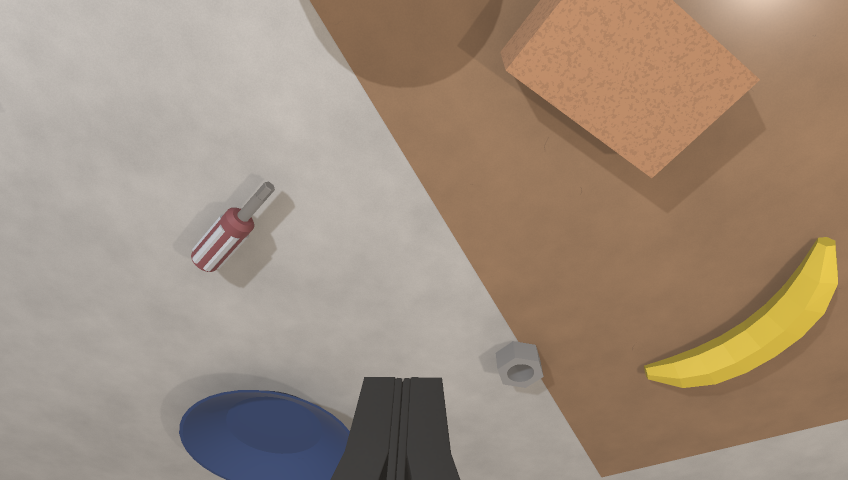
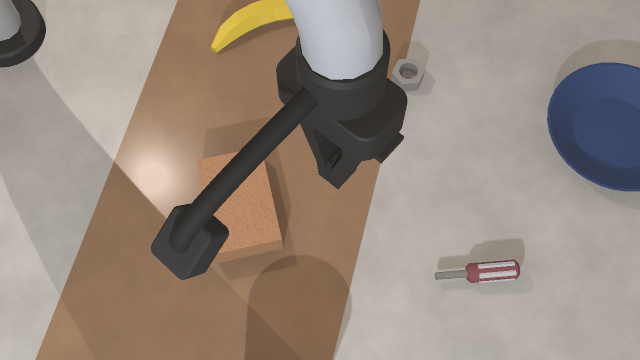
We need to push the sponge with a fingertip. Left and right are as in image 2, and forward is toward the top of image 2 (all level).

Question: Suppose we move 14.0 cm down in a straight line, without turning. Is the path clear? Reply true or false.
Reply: true
